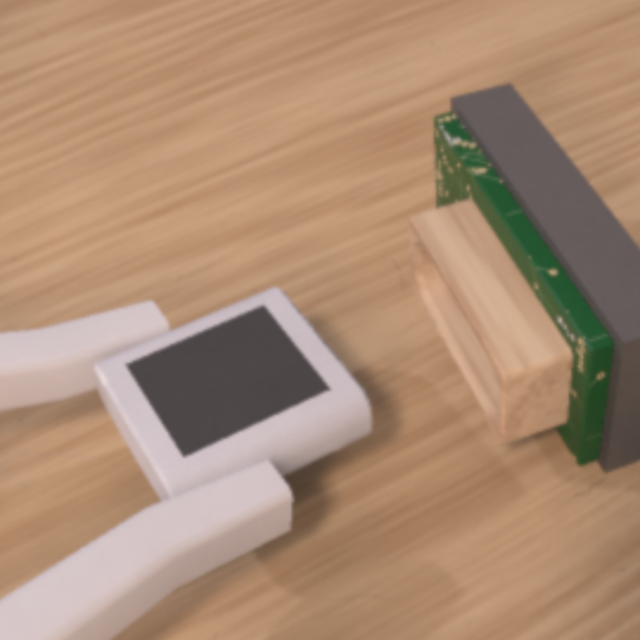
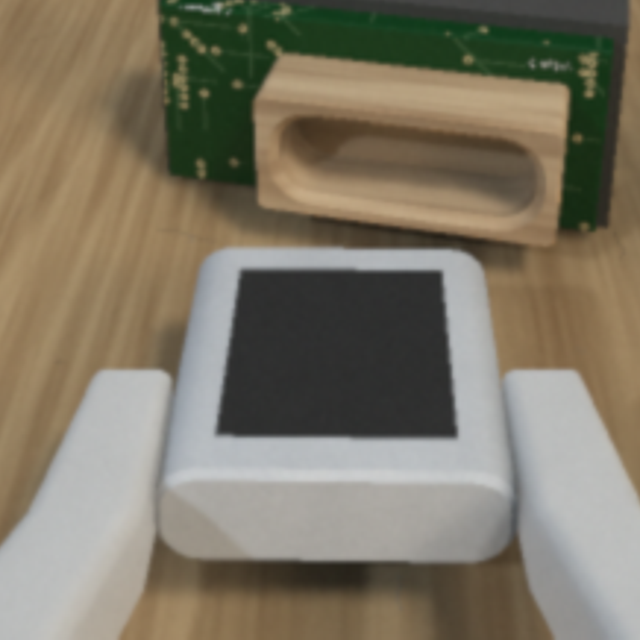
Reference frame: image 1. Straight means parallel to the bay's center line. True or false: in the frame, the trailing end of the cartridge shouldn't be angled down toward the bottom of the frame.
True
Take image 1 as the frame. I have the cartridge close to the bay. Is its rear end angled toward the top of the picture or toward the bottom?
Bottom
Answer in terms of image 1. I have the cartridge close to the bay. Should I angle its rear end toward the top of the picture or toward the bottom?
Top
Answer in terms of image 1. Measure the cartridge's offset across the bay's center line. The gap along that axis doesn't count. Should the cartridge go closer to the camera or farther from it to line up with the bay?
Closer
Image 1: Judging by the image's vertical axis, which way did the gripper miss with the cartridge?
Up
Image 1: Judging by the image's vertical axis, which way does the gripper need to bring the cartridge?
Down
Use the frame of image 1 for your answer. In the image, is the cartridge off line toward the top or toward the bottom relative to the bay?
Toward the top
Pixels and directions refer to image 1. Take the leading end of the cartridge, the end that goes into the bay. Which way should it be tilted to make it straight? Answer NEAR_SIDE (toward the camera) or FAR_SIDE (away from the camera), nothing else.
NEAR_SIDE
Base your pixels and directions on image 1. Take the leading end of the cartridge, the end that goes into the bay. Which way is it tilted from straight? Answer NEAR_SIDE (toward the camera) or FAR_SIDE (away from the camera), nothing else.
FAR_SIDE
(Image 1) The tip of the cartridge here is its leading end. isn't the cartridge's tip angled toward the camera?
no
